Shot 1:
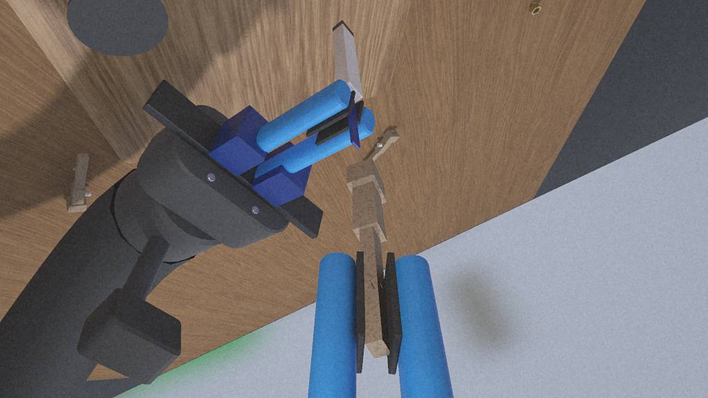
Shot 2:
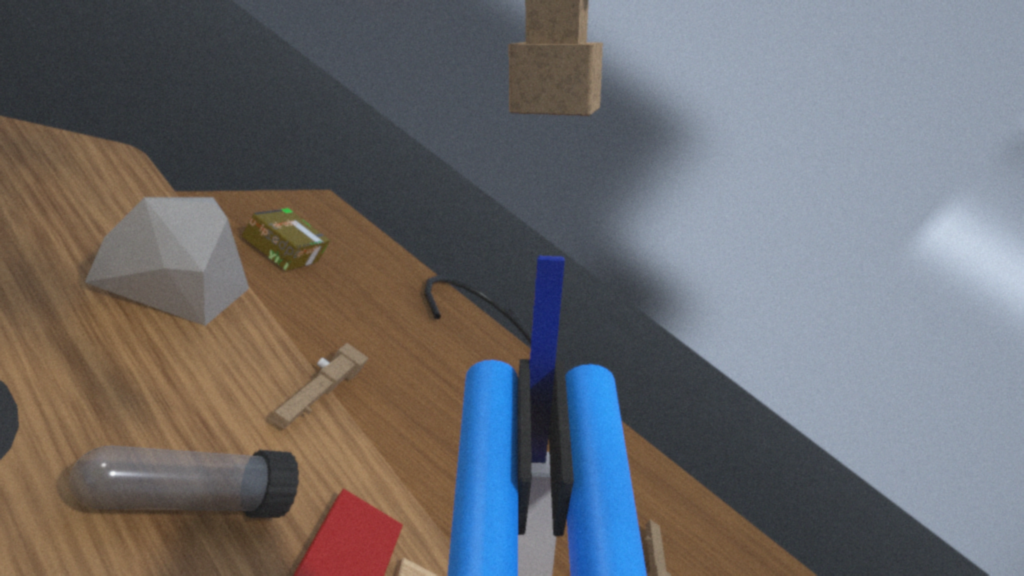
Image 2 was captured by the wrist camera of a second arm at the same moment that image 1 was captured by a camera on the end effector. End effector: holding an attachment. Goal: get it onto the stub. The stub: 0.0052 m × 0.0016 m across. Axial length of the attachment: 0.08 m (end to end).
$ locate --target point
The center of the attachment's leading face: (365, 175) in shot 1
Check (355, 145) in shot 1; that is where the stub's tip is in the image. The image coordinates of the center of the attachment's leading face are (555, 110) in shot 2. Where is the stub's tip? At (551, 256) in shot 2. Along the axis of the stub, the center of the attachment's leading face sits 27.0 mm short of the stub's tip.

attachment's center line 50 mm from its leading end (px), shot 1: (372, 266)
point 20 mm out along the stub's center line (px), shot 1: (358, 171)
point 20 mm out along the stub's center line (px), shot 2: (559, 153)
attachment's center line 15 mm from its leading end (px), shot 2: (557, 22)
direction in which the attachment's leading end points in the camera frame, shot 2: [0.01, 0.92, 0.39]
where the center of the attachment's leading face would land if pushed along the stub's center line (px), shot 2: (544, 249)
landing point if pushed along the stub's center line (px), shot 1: (360, 139)
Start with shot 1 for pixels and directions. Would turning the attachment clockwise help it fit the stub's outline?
No.
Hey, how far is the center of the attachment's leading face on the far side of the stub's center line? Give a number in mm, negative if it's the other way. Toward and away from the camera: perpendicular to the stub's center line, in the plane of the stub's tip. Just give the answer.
-3.0
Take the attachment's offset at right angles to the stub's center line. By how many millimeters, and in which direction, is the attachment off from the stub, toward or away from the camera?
3.0 mm toward the camera
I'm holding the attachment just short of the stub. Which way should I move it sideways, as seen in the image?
Left.
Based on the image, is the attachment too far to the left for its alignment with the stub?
No
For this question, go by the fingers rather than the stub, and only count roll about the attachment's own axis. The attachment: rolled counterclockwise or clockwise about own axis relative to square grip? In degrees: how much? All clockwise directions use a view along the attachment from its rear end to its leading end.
counterclockwise, 25°
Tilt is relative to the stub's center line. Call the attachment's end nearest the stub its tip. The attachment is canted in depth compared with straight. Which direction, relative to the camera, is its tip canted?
Away from the camera
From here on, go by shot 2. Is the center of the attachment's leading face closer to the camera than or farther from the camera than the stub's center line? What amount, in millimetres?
farther, 3.9 mm
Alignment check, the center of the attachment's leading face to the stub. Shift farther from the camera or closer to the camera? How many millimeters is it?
closer, 3.9 mm
